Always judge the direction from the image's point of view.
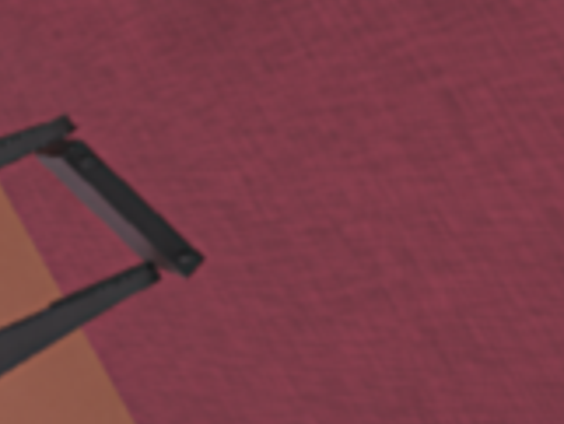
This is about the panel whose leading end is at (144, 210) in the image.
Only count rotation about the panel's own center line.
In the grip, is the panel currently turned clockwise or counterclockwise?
Counterclockwise
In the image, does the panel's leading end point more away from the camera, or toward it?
Toward
